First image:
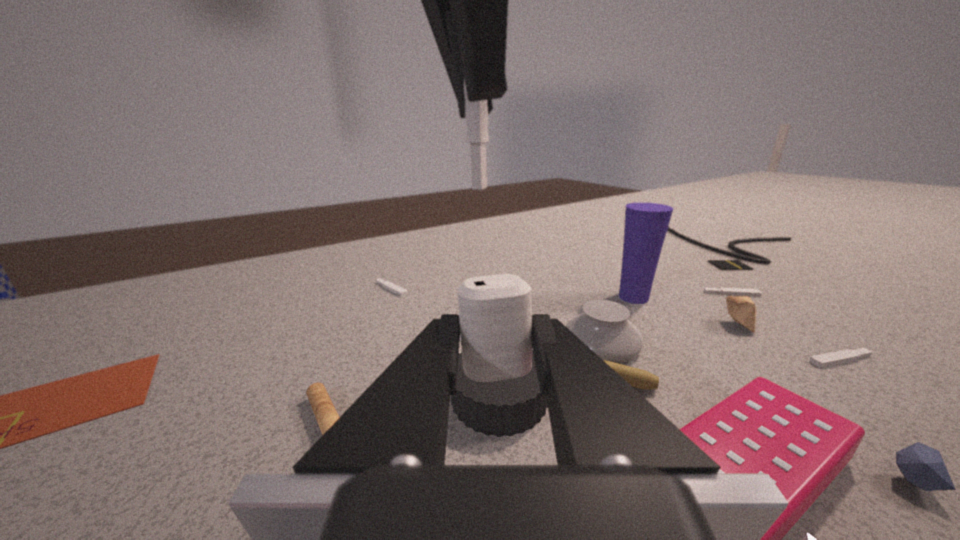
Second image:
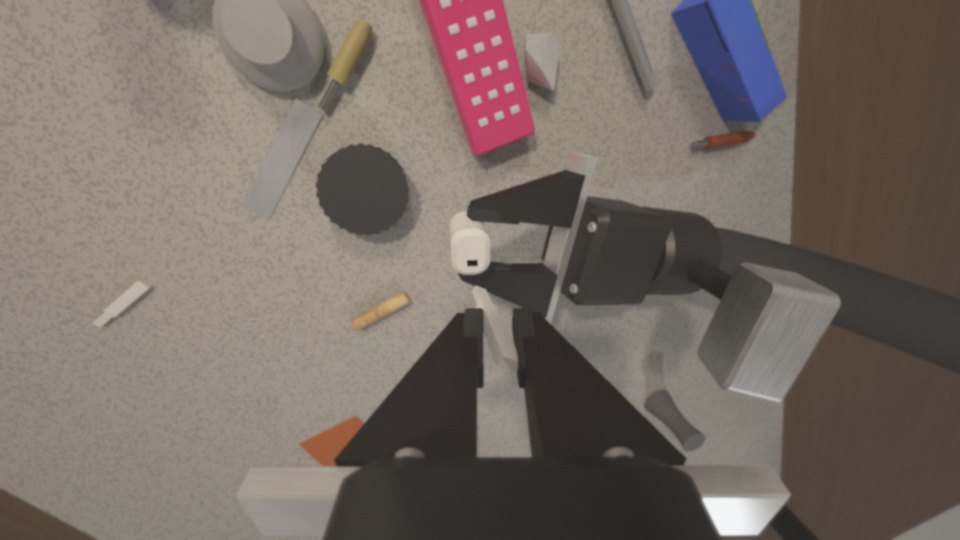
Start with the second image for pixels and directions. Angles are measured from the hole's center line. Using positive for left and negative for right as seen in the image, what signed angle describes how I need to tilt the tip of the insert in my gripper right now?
-6°
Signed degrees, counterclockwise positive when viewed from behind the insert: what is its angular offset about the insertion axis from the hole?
-31
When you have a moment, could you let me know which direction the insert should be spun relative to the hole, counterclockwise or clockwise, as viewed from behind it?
Counterclockwise
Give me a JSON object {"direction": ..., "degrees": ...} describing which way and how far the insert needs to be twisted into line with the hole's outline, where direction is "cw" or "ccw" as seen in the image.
{"direction": "ccw", "degrees": 31}
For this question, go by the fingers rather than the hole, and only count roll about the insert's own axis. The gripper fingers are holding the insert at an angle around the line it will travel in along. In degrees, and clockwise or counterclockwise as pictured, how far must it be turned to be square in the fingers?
31 degrees, counterclockwise
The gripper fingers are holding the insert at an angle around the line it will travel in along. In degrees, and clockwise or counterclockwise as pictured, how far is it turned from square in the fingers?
31 degrees, clockwise
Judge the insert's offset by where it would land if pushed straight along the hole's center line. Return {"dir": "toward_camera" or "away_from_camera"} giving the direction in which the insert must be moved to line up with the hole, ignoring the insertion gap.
{"dir": "away_from_camera"}
